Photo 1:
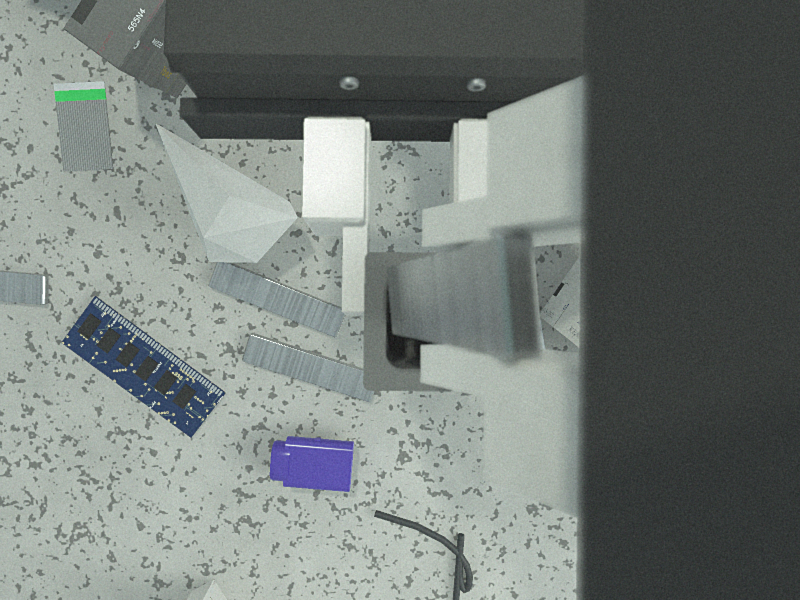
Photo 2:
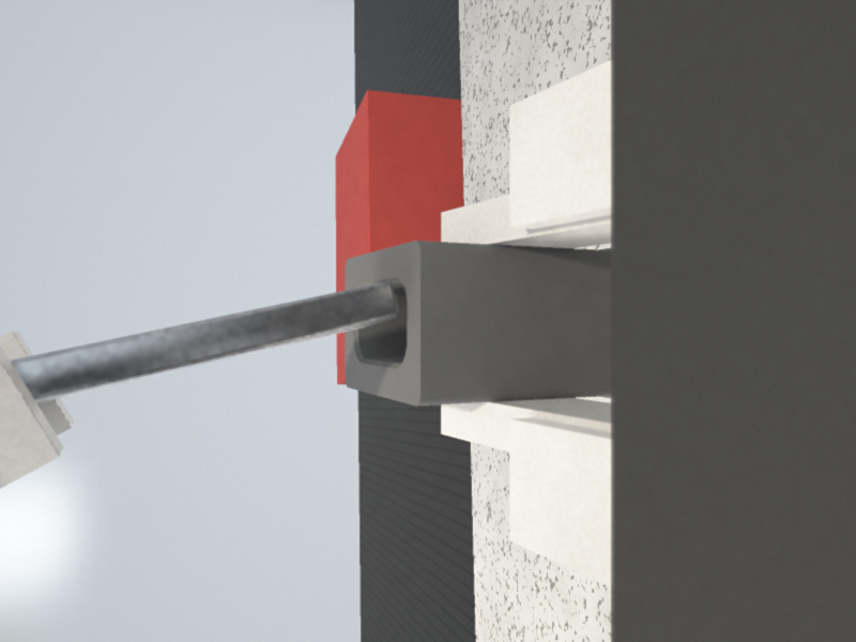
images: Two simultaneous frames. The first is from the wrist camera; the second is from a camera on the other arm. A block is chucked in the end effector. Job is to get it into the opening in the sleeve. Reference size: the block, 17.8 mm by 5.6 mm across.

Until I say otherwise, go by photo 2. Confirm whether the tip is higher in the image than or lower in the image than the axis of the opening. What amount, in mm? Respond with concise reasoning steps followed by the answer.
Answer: Tip at (378, 305), opening at (377, 323)
Gap along the axis ≈ 1.9 mm
Pushed straight in, it lands at (389, 305)
Its miss has a component of 18.0 px up in the image
Scale that way ≈ 6.05 px/mm
Offset = 18.0 / 6.05 = 3.0 mm
=> 3.0 mm higher
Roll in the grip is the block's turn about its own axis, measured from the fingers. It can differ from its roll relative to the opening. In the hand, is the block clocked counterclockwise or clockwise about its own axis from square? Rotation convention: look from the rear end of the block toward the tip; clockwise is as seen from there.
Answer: Counterclockwise
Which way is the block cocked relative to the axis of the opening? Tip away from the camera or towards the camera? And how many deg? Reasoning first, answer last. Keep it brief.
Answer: If it were straight, the block would be seen about 70° from end-on
It's seen about 70° from end-on
Its rear end leans 70 - 70 = 0°
=> 0°
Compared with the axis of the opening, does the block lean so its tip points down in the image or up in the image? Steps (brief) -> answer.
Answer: Tip at (378, 305)
30 mm back along its center line: (186, 347)
If it were straight, that would be at (181, 302)
The difference has a component of 44.7 px down in the image
At about 6.97 px/mm, that's 44.7 / 6.97 = 6.4 mm
Its rear end leans asin(6.4 / 30) = 12° that way, so its tip points up in the image
=> Up
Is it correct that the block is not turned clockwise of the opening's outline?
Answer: Yes
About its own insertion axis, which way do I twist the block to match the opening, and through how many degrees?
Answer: Clockwise, through 6 degrees.
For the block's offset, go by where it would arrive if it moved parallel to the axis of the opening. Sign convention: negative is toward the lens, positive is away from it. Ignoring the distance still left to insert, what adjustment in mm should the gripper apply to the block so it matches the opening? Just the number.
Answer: 5.7
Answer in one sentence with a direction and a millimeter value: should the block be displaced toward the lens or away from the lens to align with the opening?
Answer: It should be displaced 5.7 mm away from the lens.
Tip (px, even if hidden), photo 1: (399, 300)
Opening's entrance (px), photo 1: (410, 321)
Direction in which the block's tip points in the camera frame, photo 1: [-0.22, 0.01, 0.98]
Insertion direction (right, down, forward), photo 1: [-0.01, 0.00, 1.00]
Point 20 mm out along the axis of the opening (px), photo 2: (257, 323)
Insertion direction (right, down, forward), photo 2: [0.91, 0.00, 0.41]
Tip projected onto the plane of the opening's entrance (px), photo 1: (399, 300)
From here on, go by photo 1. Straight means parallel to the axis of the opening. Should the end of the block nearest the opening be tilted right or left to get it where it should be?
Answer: right
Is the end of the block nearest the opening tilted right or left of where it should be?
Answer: left
